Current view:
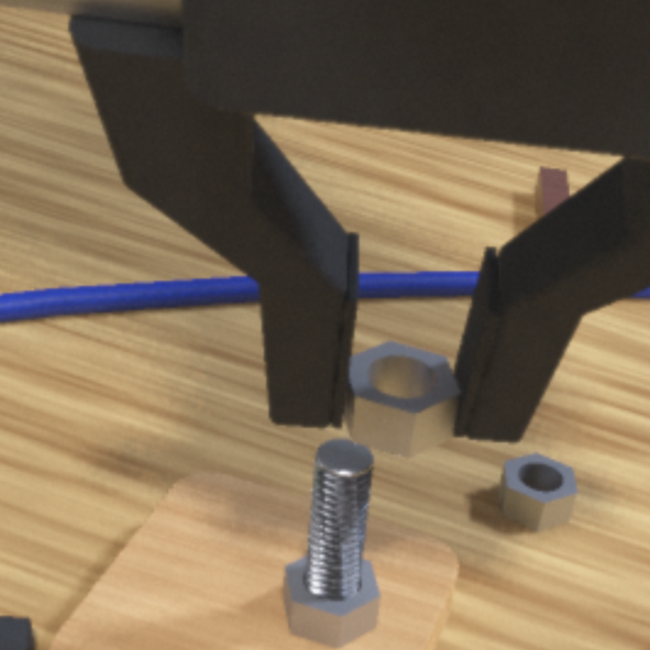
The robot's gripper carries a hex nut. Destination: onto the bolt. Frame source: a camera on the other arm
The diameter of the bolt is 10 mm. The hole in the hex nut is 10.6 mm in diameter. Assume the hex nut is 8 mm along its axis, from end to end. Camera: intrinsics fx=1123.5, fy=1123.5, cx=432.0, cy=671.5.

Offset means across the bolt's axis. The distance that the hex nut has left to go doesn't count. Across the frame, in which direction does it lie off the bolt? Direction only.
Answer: right
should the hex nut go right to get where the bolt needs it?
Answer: no
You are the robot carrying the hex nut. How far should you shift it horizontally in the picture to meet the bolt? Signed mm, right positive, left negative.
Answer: -7.5 mm
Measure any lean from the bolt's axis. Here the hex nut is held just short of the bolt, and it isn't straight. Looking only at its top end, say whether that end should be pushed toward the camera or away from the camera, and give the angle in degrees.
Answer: Away from the camera, 2°
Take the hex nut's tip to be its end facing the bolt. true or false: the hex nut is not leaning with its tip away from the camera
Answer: false
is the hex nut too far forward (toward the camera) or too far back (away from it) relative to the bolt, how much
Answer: too far forward, 2.5 mm
